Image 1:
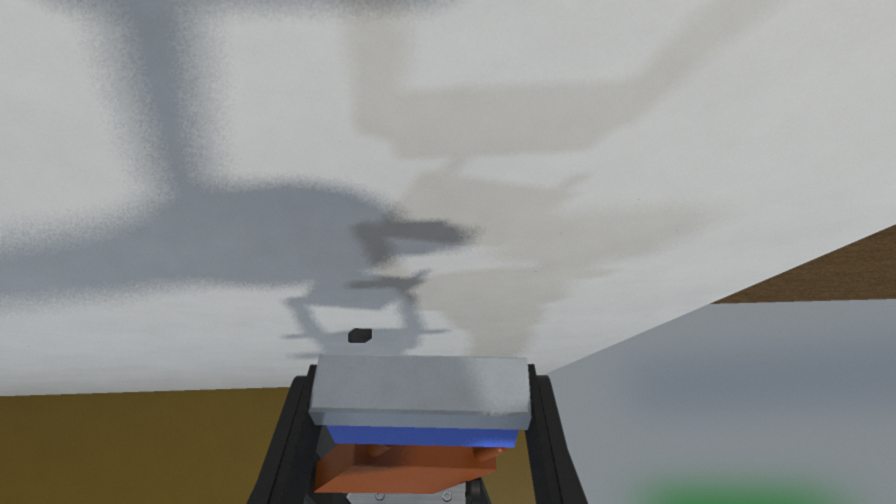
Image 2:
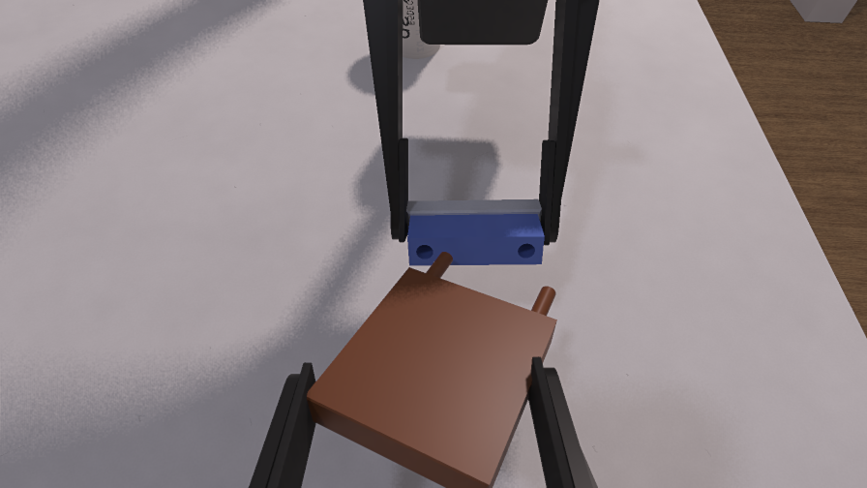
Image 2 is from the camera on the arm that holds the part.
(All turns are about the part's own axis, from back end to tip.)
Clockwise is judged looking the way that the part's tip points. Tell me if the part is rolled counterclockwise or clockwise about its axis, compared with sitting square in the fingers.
Clockwise

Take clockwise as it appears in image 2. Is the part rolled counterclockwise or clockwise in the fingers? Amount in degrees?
4 degrees clockwise

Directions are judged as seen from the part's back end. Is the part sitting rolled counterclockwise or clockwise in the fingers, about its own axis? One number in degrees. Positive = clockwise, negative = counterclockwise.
4
